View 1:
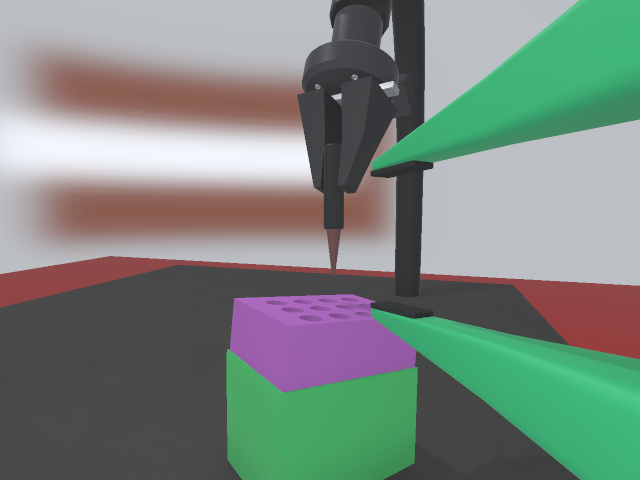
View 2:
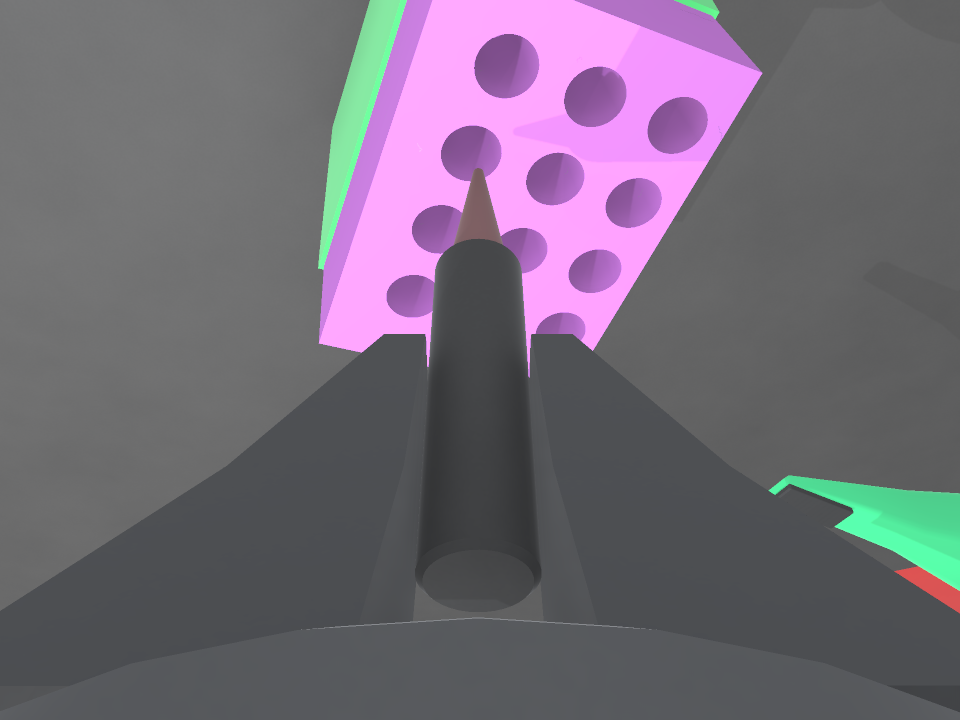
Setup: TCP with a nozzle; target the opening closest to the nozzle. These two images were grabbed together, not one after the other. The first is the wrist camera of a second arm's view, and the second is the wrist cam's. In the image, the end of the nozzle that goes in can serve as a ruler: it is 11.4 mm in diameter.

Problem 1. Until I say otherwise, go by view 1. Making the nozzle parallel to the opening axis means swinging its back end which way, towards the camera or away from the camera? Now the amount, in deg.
3° towards

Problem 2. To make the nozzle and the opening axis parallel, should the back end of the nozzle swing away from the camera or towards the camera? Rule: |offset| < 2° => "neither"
towards

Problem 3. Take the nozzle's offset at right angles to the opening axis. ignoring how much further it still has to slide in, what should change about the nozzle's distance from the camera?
make it closer

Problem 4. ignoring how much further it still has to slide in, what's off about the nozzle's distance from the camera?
it's too far

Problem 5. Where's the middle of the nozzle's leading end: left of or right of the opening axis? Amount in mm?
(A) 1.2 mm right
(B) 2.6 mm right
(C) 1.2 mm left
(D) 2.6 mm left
B

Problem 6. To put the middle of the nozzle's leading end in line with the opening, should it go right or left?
left

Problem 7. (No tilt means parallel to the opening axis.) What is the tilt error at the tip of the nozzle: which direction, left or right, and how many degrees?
Right, 5°

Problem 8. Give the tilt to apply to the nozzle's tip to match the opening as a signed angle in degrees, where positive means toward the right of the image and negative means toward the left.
-5°

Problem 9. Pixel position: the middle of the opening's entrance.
(327, 300)

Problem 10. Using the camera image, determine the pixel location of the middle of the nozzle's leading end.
(333, 276)

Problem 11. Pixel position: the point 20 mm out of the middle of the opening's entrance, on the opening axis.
(330, 274)

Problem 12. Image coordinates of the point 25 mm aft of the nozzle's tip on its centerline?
(333, 243)

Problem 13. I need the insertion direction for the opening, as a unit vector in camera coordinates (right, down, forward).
[-0.09, 1.00, 0.04]

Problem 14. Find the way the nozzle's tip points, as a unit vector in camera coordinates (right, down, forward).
[-0.01, 1.00, -0.02]

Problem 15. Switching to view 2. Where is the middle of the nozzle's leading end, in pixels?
(478, 172)

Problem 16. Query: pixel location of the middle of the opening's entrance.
(471, 154)

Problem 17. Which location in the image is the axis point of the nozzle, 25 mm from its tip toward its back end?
(478, 237)

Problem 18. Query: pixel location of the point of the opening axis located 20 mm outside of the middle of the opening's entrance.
(480, 197)

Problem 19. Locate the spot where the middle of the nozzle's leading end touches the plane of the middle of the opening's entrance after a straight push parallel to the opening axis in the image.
(470, 133)

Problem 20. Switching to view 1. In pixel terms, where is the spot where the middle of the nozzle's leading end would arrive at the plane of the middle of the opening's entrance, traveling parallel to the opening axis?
(331, 299)
